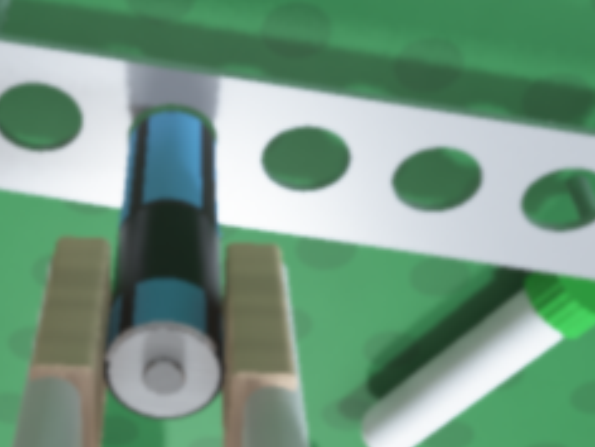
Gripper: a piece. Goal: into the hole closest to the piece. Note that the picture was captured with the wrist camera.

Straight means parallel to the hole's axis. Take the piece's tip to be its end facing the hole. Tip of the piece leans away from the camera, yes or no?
Yes
